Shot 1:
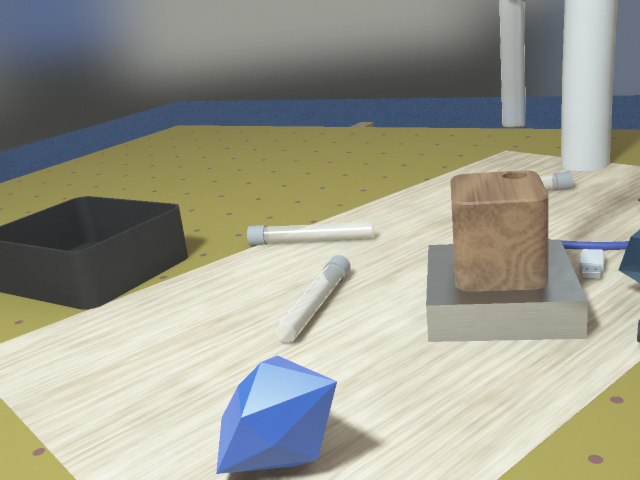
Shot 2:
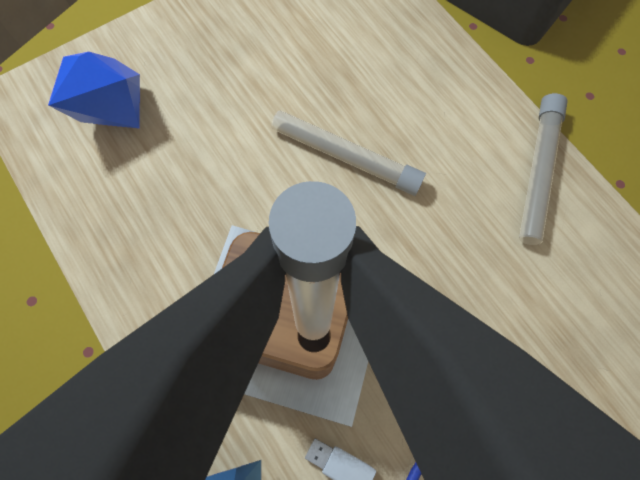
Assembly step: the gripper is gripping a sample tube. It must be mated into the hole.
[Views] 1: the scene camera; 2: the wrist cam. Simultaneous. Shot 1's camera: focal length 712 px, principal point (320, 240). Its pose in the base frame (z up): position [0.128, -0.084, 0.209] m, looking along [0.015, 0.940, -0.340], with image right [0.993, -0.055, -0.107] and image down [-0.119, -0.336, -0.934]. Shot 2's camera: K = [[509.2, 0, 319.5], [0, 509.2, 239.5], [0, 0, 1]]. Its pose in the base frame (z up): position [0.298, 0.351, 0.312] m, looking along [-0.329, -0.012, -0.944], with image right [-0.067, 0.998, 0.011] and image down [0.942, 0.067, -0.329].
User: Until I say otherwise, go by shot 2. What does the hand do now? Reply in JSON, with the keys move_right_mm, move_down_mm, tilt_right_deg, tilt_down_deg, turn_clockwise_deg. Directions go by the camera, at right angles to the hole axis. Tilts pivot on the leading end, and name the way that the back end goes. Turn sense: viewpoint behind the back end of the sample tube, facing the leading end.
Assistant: {"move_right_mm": 0.4, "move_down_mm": 0.2, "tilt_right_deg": 0, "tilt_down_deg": 0, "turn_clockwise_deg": 0}
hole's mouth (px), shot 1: (514, 175)
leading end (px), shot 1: (513, 125)
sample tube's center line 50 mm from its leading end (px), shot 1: (512, 42)
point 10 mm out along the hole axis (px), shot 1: (514, 160)
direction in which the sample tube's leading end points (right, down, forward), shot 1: [0.11, 0.93, 0.34]
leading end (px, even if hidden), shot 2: (313, 322)
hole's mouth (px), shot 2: (314, 335)
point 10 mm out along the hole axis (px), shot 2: (314, 331)
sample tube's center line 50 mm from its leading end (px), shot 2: (313, 292)
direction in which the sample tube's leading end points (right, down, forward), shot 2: [-0.01, 0.33, 0.94]
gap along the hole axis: 32.3 mm
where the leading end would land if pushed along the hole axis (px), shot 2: (313, 334)
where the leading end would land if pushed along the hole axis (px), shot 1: (514, 175)
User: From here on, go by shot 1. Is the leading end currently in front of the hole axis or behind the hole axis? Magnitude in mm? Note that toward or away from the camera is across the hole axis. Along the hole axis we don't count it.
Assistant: in front, 0.4 mm
